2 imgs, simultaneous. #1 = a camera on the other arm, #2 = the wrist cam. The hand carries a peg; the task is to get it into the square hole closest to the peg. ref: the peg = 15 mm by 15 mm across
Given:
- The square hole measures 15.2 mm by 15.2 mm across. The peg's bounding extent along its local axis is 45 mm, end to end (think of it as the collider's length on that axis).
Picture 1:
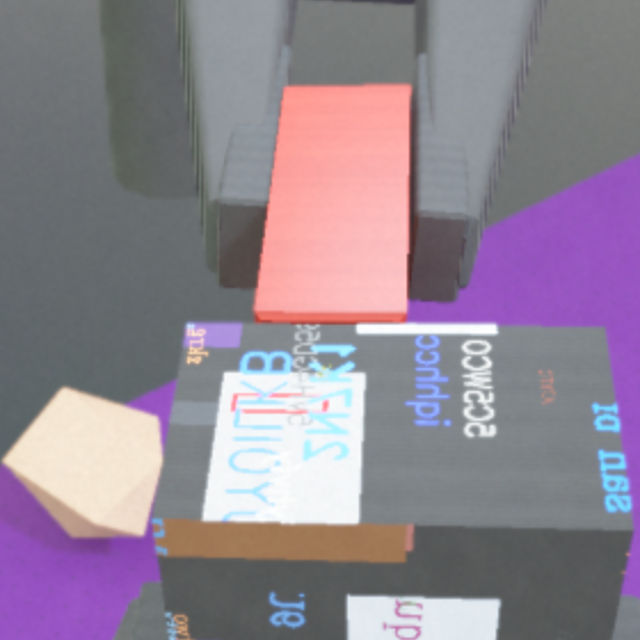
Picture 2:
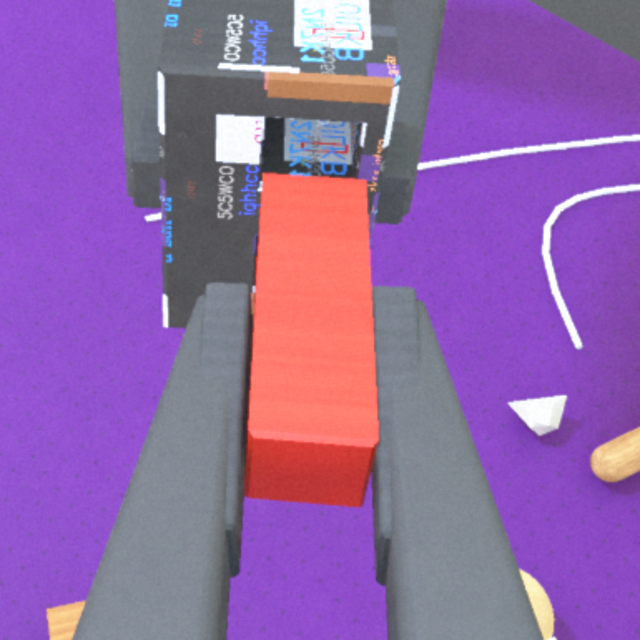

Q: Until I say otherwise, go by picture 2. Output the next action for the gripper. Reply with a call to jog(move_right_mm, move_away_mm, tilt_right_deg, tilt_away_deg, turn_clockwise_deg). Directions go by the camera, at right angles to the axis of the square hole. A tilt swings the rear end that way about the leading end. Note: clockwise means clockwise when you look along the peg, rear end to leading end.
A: jog(-0.1, -0.1, 0, 0, 0)
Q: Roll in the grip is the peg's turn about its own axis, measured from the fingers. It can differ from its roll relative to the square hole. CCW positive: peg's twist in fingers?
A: -4°
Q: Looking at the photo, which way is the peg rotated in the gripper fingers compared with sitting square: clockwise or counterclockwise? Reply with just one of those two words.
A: clockwise
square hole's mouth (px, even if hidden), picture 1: (326, 451)
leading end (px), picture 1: (330, 374)
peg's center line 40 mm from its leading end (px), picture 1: (345, 159)
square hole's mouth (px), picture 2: (309, 158)
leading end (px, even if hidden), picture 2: (310, 209)
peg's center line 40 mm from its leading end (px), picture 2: (308, 438)
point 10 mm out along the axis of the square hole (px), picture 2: (309, 202)
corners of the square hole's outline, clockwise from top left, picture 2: (264, 118), (363, 124), (352, 195), (259, 189)
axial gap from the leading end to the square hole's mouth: 11.5 mm
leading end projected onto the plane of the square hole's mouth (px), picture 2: (310, 158)
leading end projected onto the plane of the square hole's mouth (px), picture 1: (325, 451)
